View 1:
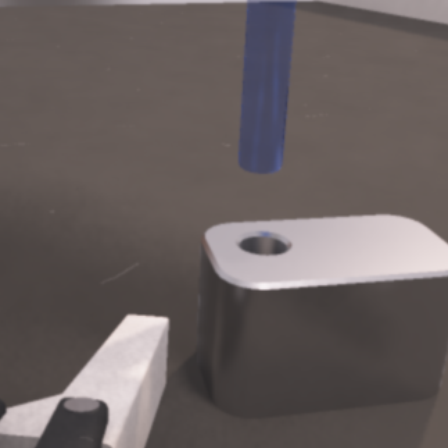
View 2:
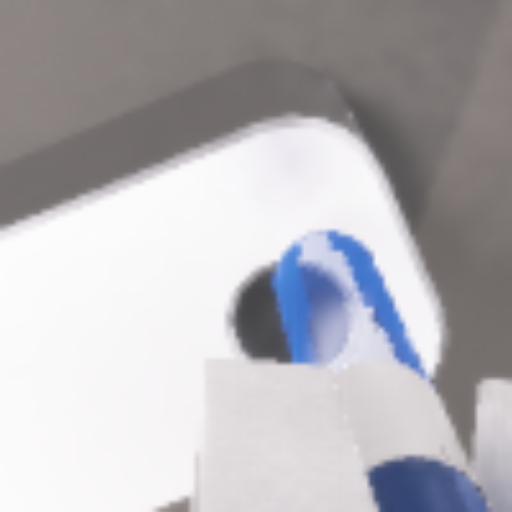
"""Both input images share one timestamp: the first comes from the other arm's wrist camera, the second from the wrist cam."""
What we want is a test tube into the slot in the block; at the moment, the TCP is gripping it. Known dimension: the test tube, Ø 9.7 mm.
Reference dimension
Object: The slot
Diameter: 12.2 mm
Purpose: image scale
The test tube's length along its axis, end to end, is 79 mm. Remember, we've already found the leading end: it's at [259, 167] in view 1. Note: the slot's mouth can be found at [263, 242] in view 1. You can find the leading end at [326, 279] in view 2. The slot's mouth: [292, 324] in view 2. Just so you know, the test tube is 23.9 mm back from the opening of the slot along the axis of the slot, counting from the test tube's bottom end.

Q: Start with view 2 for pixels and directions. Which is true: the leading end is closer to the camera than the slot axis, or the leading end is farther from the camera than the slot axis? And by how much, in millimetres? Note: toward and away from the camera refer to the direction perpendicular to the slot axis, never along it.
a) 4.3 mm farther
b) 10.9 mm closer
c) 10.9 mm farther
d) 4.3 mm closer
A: b
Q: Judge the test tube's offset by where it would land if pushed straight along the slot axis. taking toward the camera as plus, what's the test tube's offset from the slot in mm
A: +10.9 mm
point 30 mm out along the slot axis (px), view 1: [272, 127]
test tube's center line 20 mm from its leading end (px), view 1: [266, 77]
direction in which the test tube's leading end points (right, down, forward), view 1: [-0.03, 0.92, 0.39]
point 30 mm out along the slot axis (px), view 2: [317, 422]
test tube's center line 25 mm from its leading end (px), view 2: [355, 362]
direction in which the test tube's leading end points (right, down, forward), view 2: [0.09, -0.13, 0.99]
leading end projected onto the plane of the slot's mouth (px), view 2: [305, 216]
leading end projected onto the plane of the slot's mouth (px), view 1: [252, 263]
